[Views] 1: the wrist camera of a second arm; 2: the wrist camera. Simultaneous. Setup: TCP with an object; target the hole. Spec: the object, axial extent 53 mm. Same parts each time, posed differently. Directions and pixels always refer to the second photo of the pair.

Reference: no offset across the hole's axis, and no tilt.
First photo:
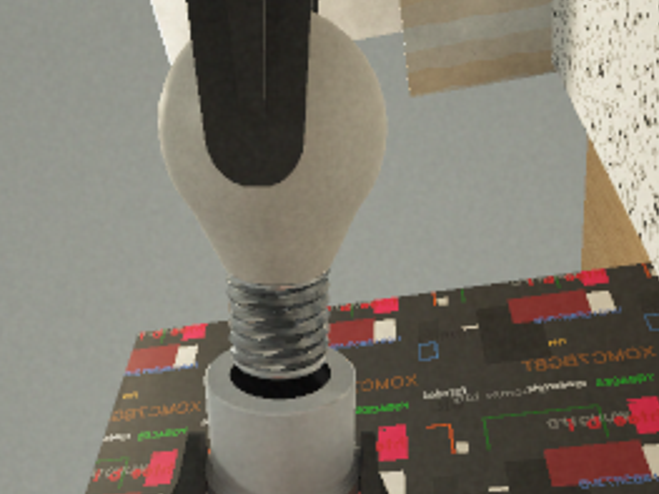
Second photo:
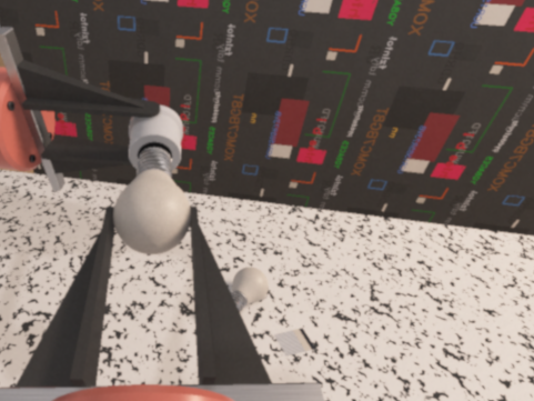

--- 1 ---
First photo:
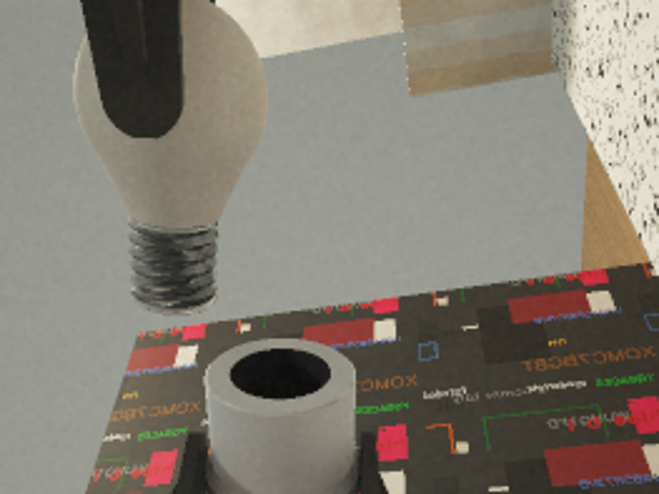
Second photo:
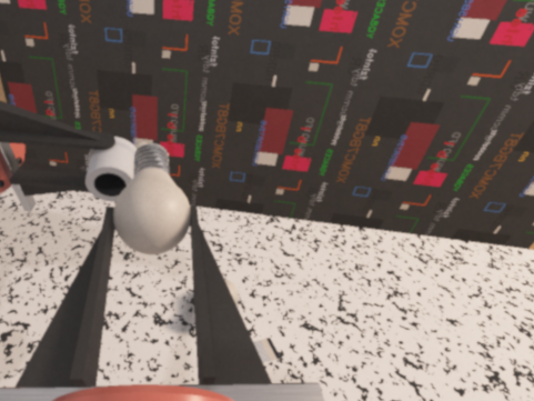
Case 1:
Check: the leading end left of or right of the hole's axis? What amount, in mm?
Right, 19.1 mm
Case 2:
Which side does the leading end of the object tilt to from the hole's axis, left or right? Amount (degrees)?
Left, 3.3°
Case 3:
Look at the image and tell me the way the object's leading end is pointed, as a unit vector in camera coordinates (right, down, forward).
[-0.06, -0.79, 0.61]
